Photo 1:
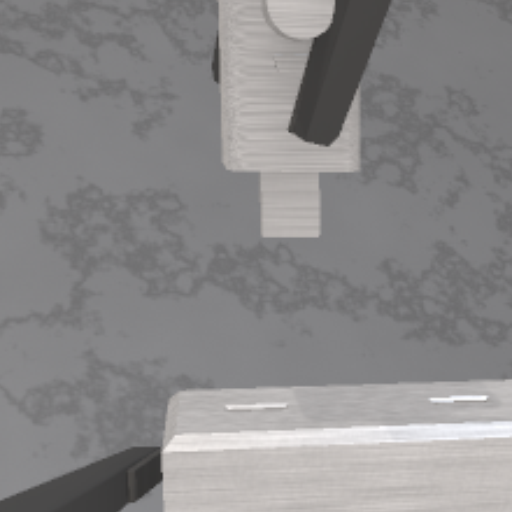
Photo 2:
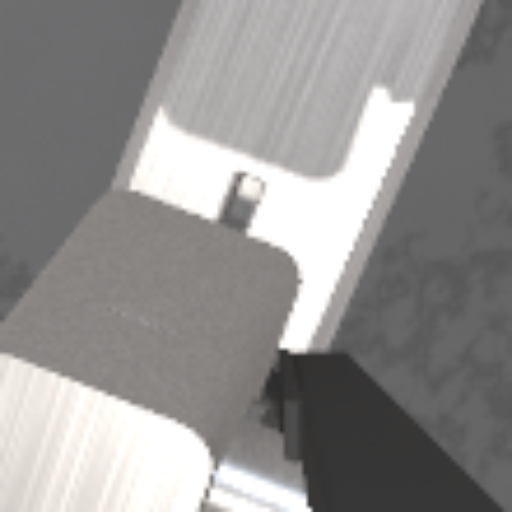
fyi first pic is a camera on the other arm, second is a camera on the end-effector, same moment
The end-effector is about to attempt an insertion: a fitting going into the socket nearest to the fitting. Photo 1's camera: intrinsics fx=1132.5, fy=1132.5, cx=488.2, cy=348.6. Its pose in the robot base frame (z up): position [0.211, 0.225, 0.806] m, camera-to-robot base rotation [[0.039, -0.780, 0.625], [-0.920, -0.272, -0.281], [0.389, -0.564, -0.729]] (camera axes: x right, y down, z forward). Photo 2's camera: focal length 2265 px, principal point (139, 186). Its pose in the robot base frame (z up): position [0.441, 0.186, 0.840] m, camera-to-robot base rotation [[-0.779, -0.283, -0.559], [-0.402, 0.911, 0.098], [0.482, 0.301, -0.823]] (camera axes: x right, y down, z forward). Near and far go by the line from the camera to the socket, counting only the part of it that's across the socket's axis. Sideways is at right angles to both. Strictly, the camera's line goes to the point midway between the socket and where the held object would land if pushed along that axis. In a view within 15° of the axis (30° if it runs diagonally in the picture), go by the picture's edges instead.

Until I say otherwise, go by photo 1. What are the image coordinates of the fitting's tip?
(290, 236)

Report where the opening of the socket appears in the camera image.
(256, 407)

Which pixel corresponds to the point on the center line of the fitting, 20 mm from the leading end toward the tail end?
(288, 95)

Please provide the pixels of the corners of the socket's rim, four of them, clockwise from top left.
(227, 406), (285, 404), (286, 409), (228, 411)

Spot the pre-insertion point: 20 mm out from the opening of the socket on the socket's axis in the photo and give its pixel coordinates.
(254, 276)

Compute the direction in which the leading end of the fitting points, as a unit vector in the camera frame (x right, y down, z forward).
[-0.03, 0.97, 0.24]

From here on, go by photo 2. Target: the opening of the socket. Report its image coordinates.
(234, 217)

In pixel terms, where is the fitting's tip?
(200, 270)

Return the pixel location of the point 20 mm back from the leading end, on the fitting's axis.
(144, 362)

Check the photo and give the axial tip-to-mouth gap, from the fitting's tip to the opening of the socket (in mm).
26

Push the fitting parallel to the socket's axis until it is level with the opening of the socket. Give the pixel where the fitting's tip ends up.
(258, 173)

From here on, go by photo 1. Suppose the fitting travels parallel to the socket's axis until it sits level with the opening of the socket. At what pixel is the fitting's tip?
(292, 407)

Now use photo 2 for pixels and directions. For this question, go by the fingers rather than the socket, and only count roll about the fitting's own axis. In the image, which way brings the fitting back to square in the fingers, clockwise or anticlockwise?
anticlockwise

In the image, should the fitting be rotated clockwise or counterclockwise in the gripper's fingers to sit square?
counterclockwise

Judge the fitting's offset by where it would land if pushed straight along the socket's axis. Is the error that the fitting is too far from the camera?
No

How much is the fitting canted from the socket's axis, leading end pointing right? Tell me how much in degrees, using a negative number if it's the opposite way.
0

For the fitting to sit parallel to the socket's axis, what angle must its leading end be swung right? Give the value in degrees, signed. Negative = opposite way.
0

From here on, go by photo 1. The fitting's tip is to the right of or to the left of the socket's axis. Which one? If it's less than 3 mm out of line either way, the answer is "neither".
Right
